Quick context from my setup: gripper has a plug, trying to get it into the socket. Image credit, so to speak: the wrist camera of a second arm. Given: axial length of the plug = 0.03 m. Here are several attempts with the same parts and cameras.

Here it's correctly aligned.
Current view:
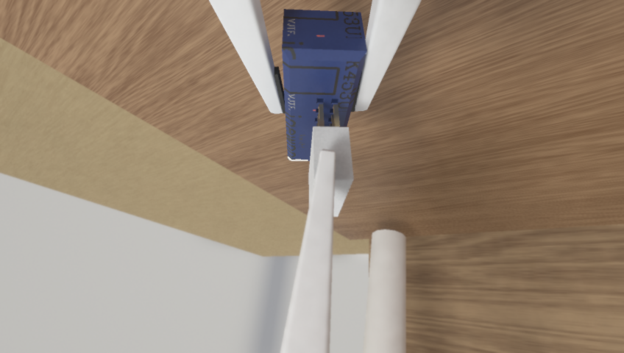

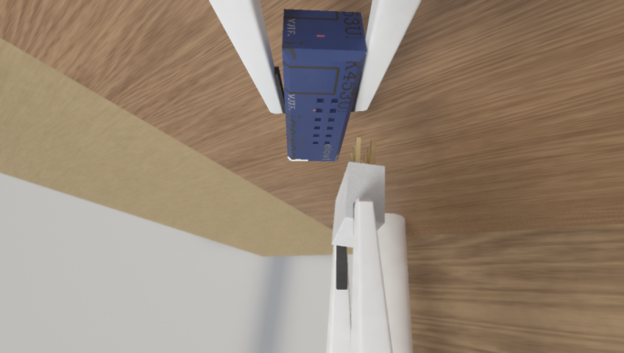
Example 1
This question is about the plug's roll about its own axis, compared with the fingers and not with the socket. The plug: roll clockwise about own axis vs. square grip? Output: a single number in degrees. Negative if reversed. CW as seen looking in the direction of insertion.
-1

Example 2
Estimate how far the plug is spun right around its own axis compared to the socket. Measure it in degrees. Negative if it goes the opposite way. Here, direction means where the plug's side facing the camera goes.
0

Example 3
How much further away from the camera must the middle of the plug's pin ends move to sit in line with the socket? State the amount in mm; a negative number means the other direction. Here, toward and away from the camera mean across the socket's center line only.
-6.7

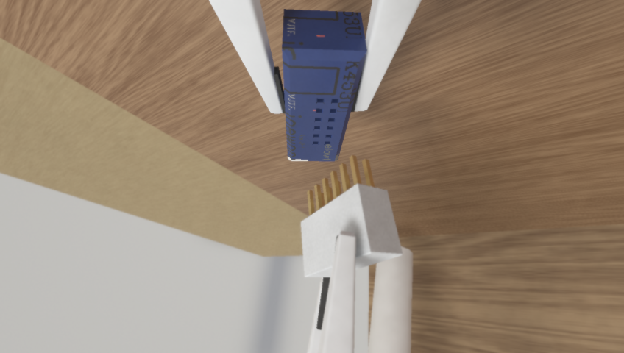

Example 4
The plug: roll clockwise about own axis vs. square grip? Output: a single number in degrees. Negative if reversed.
28

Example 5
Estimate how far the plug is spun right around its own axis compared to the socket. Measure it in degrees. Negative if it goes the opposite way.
28

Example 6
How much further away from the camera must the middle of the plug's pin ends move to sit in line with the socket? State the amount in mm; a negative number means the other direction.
0.8

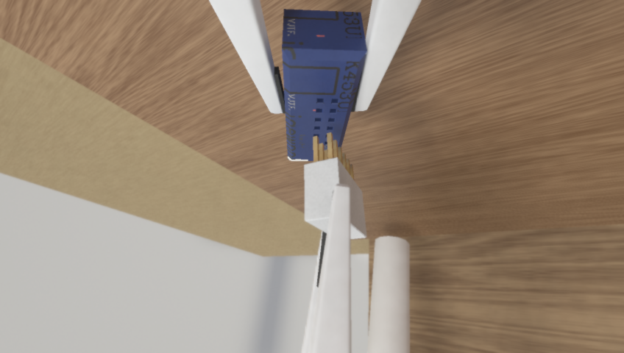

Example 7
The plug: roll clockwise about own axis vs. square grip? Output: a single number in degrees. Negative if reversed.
-26

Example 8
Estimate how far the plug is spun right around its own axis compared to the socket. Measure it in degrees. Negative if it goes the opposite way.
-26

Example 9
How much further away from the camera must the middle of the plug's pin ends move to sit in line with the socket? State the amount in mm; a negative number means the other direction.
-3.9
